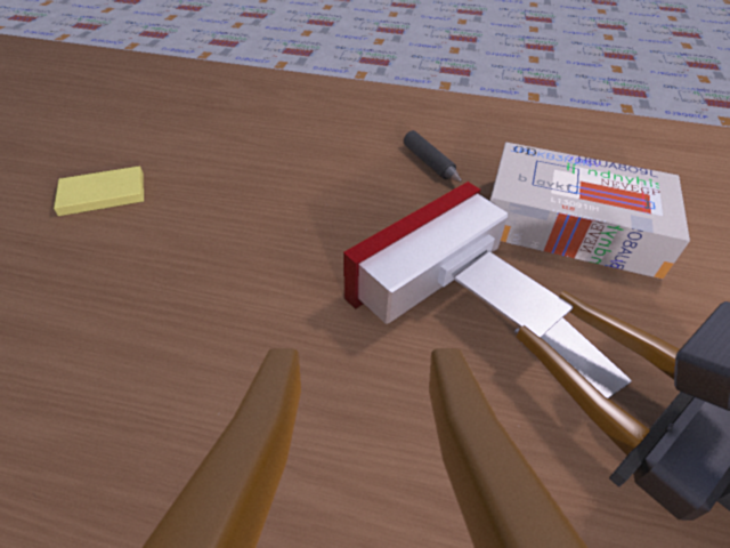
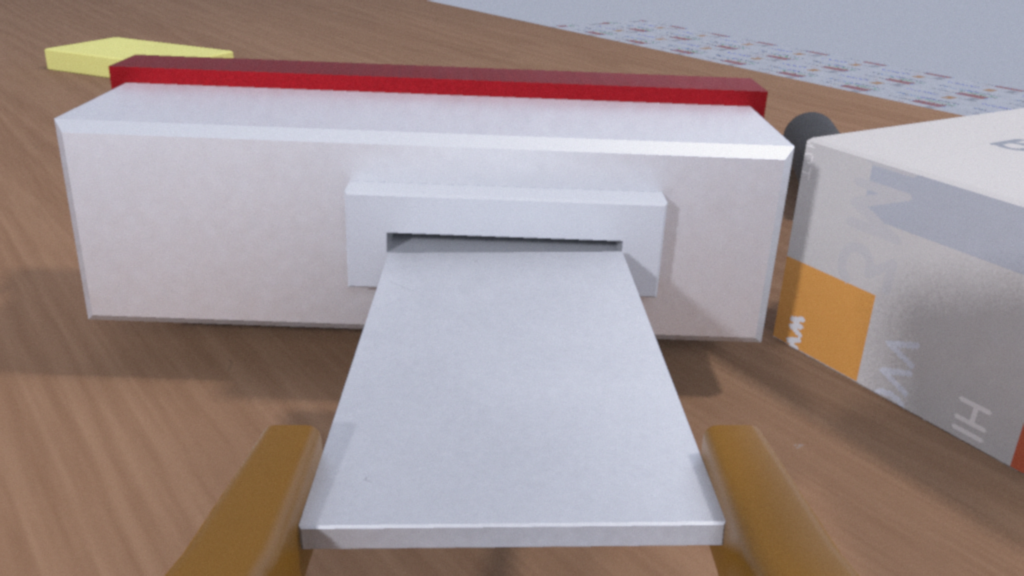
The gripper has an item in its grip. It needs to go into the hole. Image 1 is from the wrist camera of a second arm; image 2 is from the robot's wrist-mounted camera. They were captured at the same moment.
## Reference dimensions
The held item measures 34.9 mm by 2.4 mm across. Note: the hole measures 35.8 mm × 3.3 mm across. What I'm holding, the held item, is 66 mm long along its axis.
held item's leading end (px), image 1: (472, 265)
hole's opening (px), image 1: (469, 262)
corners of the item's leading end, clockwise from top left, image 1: (455, 277), (489, 251), (488, 254), (454, 279)
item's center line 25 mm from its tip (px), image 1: (501, 285)
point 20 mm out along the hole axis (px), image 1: (492, 279)
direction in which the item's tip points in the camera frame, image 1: [-0.66, -0.54, 0.53]
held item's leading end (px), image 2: (505, 259)
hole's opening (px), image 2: (504, 246)
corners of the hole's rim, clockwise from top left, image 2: (386, 232), (623, 240), (621, 260), (386, 252)
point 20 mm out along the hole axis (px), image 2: (503, 301)
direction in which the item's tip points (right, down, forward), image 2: [-0.02, -0.38, 0.93]
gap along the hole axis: 2.3 mm
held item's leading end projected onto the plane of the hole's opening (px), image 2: (505, 253)
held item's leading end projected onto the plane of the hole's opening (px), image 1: (469, 263)

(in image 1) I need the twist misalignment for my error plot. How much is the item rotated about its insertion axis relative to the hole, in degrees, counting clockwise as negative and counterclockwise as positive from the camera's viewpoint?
2.2°

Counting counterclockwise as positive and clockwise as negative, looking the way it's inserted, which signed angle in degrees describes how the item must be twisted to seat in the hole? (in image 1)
-2.2°

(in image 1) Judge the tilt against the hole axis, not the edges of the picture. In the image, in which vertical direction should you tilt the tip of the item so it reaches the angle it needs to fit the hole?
Up

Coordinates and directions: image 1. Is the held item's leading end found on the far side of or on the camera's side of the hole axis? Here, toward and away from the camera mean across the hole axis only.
far side

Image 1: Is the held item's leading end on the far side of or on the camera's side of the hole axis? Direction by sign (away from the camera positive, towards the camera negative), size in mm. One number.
+1.0

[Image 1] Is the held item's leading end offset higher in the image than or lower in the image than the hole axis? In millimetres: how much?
0.6 mm lower

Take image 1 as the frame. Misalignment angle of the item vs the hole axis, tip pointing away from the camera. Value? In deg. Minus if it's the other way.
+0.8
